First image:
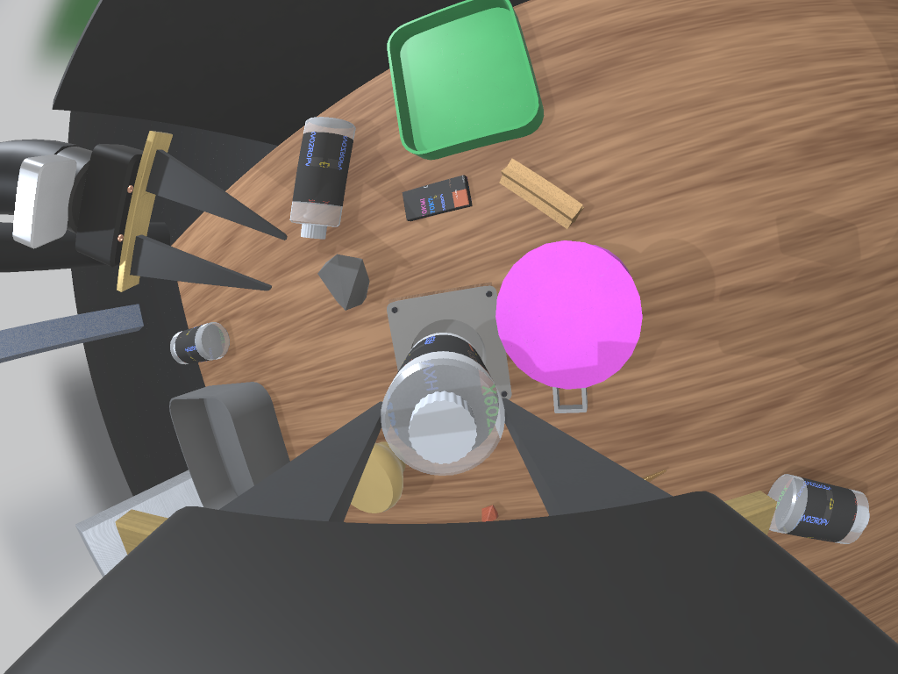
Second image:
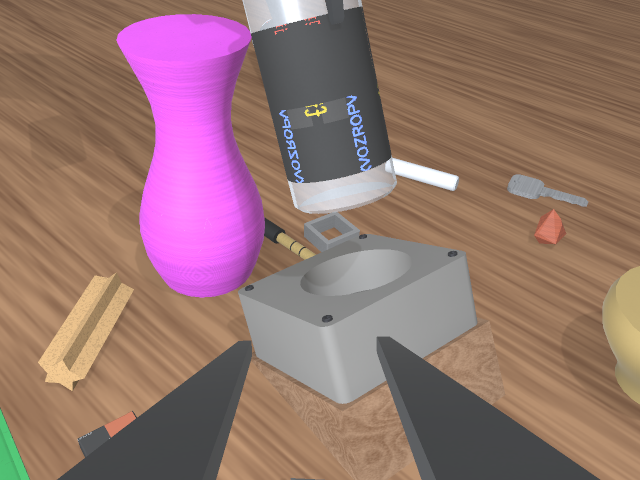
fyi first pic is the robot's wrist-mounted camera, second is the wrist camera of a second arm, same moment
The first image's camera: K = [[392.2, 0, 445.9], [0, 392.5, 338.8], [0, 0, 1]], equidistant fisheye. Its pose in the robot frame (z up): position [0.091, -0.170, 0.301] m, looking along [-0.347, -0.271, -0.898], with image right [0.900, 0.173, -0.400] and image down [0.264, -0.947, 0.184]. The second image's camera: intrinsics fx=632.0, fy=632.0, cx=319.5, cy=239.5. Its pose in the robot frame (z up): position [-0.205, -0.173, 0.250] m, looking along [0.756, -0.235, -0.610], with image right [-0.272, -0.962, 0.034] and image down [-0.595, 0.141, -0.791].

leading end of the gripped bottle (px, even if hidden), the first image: (443, 370)
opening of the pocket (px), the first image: (448, 357)
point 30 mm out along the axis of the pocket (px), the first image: (449, 365)
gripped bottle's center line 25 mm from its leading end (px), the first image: (443, 379)
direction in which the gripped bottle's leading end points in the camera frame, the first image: [0.00, -0.12, 0.99]
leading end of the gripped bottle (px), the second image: (346, 197)
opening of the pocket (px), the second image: (355, 270)
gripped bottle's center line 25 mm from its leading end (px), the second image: (333, 141)
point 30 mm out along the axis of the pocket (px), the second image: (341, 209)
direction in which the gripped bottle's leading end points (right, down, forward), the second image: [0.22, 0.93, 0.31]
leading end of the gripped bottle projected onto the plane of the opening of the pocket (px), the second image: (362, 271)
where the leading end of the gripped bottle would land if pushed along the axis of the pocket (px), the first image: (442, 359)
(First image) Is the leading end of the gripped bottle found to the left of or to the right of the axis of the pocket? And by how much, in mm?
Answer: 3.6 mm left
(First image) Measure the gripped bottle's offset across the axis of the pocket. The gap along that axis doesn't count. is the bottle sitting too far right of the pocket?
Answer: no
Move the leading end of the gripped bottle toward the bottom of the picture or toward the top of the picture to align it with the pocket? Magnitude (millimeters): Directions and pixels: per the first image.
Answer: 1.7 mm up
